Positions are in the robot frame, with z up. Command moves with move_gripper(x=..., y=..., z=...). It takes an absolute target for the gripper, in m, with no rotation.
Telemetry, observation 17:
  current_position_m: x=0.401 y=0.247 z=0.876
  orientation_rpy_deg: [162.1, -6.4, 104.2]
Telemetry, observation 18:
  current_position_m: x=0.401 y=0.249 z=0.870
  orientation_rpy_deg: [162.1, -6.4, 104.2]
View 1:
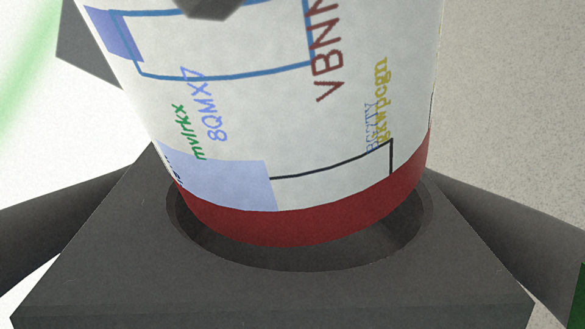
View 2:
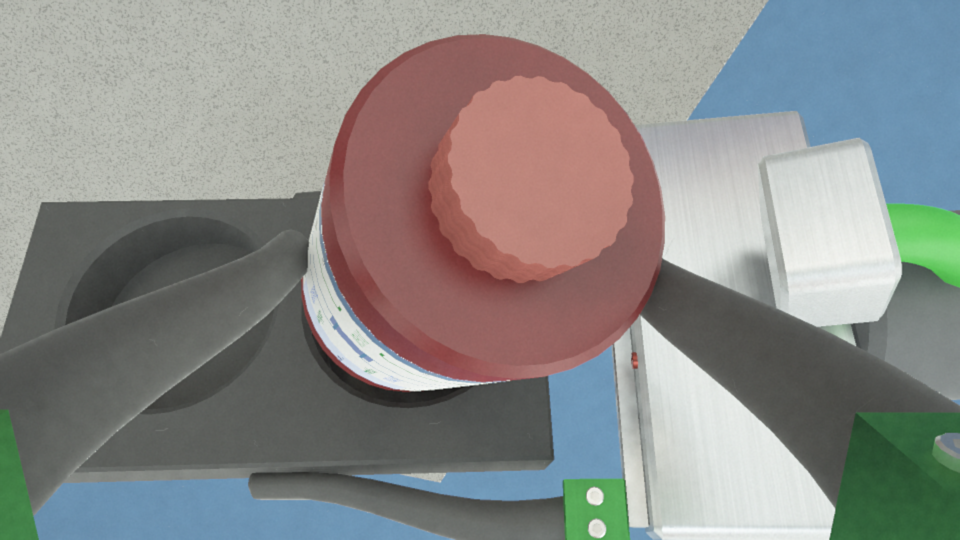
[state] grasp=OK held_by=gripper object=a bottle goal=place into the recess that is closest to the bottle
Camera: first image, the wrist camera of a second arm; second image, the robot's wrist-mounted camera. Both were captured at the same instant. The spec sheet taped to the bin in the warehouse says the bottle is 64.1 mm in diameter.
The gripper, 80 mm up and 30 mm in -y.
move_gripper(x=0.401, y=0.219, z=0.950)
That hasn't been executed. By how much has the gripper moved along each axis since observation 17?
x=0.000 y=0.002 z=-0.006
